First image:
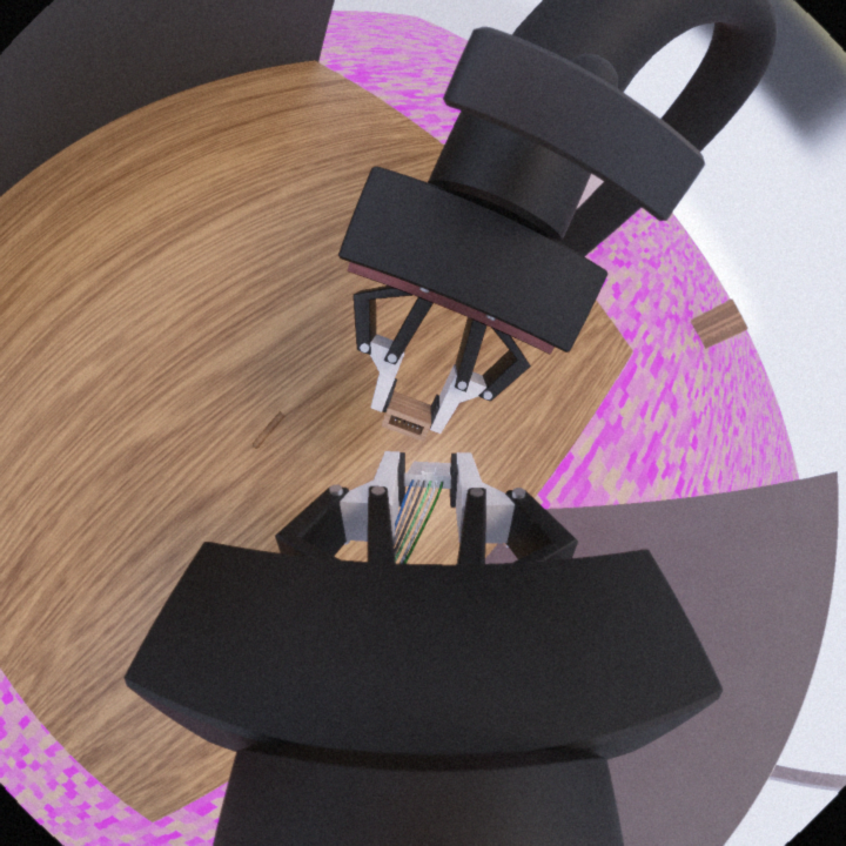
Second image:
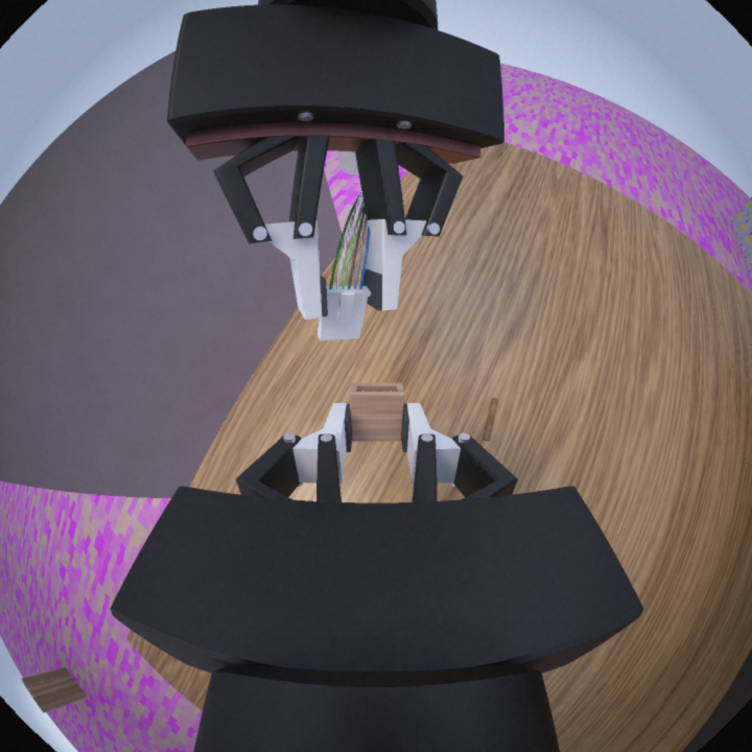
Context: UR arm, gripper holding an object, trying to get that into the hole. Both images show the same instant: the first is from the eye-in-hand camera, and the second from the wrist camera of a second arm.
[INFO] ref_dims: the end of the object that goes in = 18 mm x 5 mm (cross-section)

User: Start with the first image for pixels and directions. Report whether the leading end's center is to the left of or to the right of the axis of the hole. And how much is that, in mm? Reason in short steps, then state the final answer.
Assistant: Leading end at (431, 467), hole at (406, 425)
Gap along the axis ≈ 23.5 mm
Pushed straight in, it lands at (431, 443)
Its miss has a component of 26.9 px to the right
Scale that way ≈ 1.86 px/mm
Offset = 26.9 / 1.86 = 14.5 mm
=> Right, 14.5 mm
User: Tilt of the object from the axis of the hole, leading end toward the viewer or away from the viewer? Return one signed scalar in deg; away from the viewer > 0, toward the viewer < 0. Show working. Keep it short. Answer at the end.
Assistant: If it were straight, the object would be seen about 33° from end-on
It's seen about 16° from end-on
Its rear end leans 33 - 16 = 17° toward the viewer, so its leading end points away from the viewer
=> 17
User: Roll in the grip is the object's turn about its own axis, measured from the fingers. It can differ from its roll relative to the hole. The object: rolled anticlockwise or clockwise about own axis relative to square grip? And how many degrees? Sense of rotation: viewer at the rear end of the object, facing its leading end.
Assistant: Clockwise, 1°
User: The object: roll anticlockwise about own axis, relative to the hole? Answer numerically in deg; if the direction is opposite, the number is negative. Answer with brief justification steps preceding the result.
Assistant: Across its leading end, its midline runs from (413, 466) to (450, 467)
Matched to the hole, that would run from (414, 459) to (448, 474)
So it's rolled about 21° anticlockwise
=> 21
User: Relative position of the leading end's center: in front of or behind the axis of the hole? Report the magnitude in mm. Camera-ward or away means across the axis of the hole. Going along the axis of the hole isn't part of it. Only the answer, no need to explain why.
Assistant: Behind, 10.0 mm
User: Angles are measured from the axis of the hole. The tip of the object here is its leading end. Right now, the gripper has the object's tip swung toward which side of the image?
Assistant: Right
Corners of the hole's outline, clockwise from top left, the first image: (391, 414), (424, 426), (420, 435), (388, 423)
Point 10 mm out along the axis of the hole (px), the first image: (404, 433)
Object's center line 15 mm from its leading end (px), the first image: (429, 475)
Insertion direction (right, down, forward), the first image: [0.02, -0.42, 0.91]
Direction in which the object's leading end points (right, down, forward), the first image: [0.10, -0.12, 0.99]
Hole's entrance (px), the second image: (376, 388)
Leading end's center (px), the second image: (338, 336)
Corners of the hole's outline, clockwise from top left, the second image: (356, 385), (396, 385), (397, 391), (356, 391)
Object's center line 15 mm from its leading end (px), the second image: (342, 307)
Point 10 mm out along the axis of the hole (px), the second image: (376, 369)
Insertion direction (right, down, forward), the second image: [0.00, 0.89, 0.45]
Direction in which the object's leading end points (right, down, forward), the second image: [-0.19, 0.73, 0.65]
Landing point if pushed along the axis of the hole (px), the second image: (341, 383)
